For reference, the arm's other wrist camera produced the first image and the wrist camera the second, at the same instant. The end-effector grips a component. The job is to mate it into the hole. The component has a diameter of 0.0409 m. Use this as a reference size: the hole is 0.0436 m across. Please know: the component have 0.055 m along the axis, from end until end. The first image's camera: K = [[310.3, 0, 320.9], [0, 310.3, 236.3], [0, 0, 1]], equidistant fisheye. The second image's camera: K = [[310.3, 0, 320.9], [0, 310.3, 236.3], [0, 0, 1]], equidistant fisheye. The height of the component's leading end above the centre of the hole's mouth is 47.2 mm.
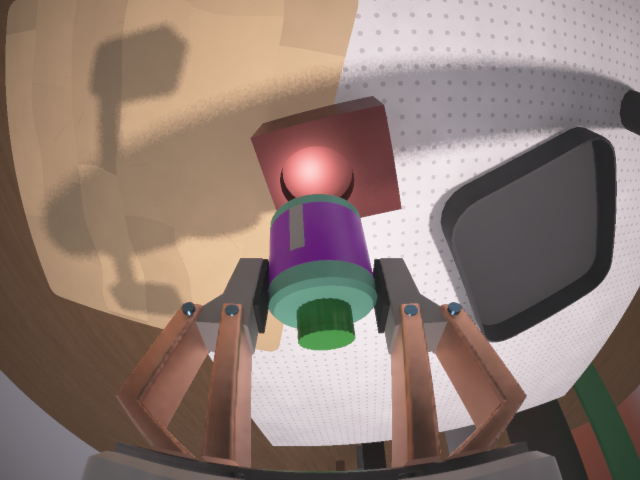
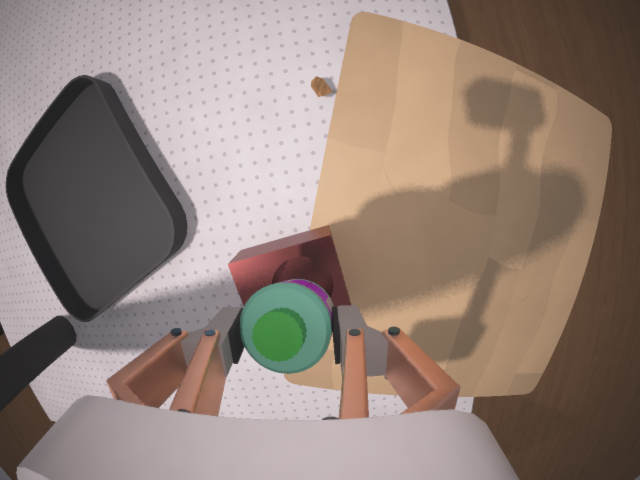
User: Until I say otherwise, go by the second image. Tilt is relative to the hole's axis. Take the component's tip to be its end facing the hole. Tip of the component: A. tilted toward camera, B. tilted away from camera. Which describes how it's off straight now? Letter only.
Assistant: B
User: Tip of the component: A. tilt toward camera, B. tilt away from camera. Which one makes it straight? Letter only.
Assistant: A
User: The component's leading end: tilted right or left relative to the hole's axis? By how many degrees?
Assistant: right, 8 degrees
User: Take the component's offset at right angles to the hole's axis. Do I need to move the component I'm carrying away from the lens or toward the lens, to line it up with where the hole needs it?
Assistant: I need to move it away from the lens.
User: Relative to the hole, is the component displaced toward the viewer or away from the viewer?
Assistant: Toward the viewer
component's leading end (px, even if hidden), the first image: x=315, y=224
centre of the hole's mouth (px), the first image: x=317, y=181
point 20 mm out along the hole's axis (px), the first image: x=316, y=196
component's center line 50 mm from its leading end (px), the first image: x=325, y=327
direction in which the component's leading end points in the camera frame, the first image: [-0.08, -0.76, 0.64]
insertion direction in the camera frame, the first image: [0.00, -0.54, 0.84]
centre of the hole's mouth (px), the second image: x=302, y=286
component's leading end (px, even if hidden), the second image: x=298, y=314
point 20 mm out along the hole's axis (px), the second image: x=300, y=297
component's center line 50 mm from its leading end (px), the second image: x=279, y=334
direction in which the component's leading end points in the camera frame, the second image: [0.08, 0.09, 0.99]
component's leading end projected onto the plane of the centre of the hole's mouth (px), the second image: x=302, y=284
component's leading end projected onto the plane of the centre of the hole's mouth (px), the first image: x=316, y=183
